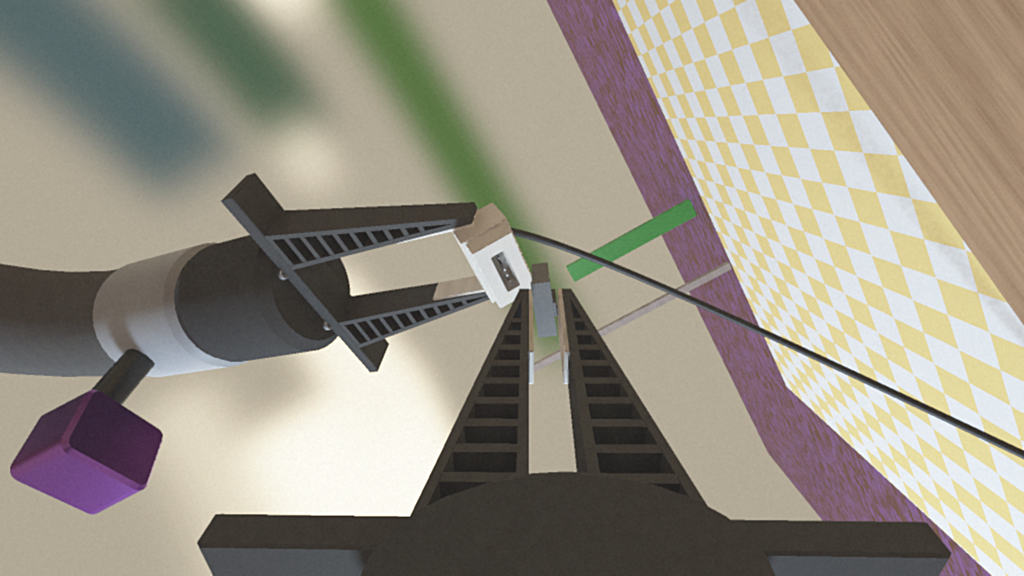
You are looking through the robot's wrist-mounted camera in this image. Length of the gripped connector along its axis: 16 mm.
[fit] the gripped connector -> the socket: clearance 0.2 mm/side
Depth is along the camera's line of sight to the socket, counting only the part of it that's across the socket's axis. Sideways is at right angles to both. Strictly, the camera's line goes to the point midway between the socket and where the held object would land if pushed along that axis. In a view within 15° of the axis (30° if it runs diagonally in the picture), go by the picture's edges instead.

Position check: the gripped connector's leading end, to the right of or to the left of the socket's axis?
right
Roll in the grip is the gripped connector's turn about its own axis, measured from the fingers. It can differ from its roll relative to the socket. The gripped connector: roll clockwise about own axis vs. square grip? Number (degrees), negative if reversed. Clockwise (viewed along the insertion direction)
-7
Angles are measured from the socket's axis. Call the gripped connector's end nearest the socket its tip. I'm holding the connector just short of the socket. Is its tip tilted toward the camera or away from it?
Away from the camera.
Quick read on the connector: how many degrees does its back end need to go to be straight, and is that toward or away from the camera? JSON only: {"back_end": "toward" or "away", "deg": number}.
{"back_end": "away", "deg": 17}
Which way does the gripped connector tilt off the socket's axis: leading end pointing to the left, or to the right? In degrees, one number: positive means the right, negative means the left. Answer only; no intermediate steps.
16
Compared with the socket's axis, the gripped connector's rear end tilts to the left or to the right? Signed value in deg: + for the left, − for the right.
16
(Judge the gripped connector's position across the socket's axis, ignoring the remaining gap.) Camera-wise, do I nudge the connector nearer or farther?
farther
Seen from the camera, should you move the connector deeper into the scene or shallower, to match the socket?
Deeper
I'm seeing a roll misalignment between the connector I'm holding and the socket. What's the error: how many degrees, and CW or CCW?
14° CW
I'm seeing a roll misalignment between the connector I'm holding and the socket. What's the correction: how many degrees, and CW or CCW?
14° CCW
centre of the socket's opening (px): [506, 271]
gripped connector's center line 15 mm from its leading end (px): [543, 308]
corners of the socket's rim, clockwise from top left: [490, 257], [504, 250], [520, 285], [507, 292]
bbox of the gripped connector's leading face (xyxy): [531, 261, 553, 309]
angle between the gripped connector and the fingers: 0°
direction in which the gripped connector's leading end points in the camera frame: [0.03, -0.46, 0.89]
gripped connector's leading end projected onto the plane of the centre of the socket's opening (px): [517, 255]
